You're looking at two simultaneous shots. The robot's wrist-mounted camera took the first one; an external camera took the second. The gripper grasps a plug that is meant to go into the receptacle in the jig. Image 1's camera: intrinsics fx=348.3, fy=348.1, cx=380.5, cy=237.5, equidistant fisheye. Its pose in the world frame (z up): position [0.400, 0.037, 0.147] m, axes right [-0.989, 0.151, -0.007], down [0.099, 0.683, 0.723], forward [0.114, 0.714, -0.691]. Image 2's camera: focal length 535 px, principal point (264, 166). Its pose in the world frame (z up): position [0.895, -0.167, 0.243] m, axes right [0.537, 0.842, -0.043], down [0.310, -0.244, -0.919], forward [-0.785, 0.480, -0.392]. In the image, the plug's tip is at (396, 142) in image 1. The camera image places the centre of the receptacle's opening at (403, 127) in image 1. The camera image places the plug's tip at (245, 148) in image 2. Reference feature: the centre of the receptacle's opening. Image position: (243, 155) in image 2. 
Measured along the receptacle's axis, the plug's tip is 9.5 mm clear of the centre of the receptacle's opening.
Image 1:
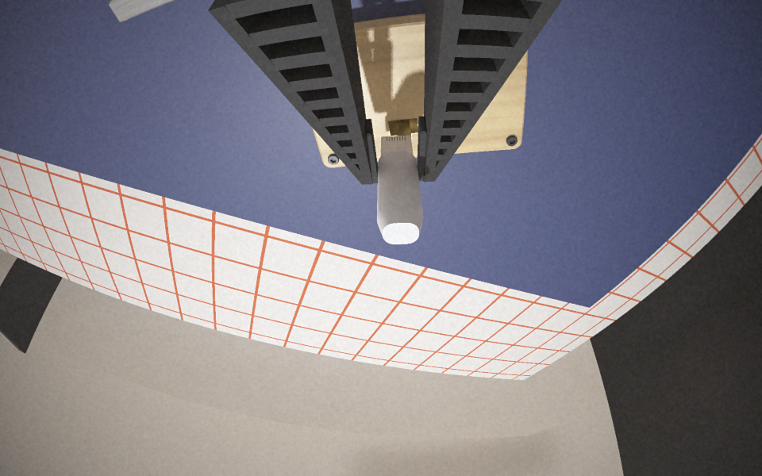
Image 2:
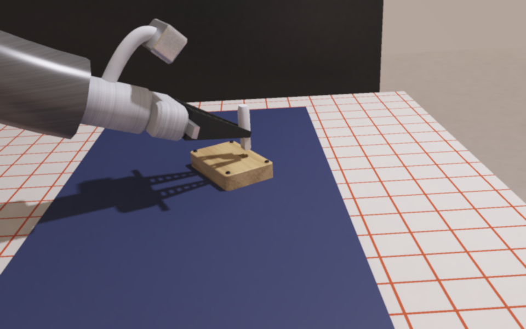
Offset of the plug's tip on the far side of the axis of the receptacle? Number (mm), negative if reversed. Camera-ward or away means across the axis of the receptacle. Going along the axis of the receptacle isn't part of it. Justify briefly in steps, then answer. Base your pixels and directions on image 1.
Image 1: tip at (396, 142), receptacle at (403, 127)
Image 2: tip at (245, 148), receptacle at (243, 155)
Let g be the gap along the axis, d the offset away from image 1's camera, and s the offset to the right in image 1
s ≈ -3.5 mm
In image 1 it looks 6.0 mm out along the axis: 0.47 g + 0.88 d + 0.02 s = 6.0
In image 2 it looks 8.0 mm out along the axis: 0.93 g + 0.16 d + 0.33 s = 8.0
Solving: g = 9.5 mm, d = 1.8 mm
Final answer: 1.8
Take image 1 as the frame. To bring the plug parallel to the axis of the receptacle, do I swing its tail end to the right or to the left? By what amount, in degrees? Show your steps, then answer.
Tip at (396, 142)
50 mm back along its center line: (400, 233)
If it were straight, that would be at (400, 233)
The difference has a component of 0.0 px to the right
At about 3.5 px/mm, that's 0.0 / 3.5 = 0.0 mm
Its tail end leans asin(0.0 / 50) = 0° that way
Final answer: 0°
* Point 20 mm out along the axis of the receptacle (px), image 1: (406, 152)
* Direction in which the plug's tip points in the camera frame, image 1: [0.01, -0.72, 0.69]
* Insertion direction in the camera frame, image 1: [0.01, -0.72, 0.69]
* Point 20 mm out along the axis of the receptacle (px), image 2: (242, 139)
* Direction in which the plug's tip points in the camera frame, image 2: [0.04, 0.92, 0.39]
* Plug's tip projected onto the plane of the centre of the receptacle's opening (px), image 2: (246, 156)
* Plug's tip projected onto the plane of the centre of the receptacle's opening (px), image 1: (395, 131)
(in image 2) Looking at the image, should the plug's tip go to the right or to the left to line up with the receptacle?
Left
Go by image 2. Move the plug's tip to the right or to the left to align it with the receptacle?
Left
